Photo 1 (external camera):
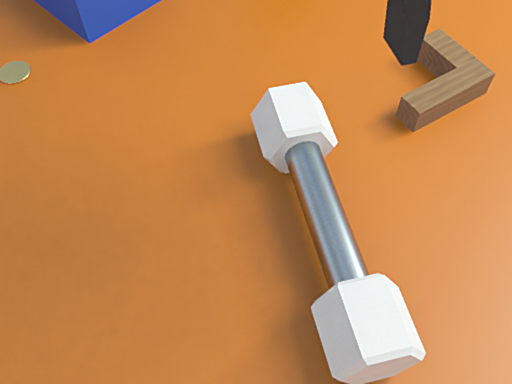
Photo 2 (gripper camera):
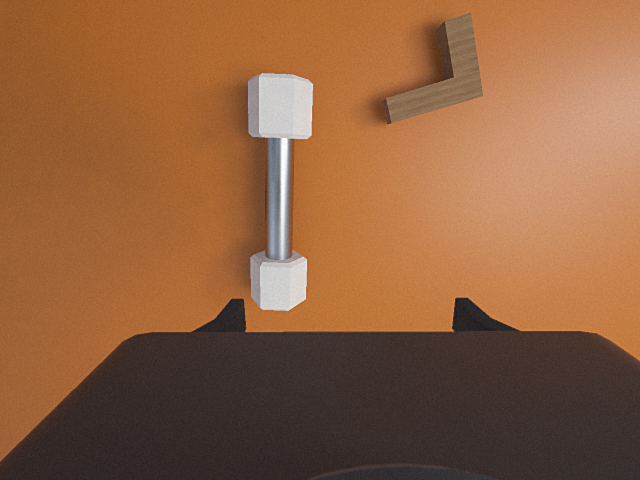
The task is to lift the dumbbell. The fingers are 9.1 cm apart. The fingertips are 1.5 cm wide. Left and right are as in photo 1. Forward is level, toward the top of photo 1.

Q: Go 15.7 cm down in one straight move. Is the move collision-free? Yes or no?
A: No
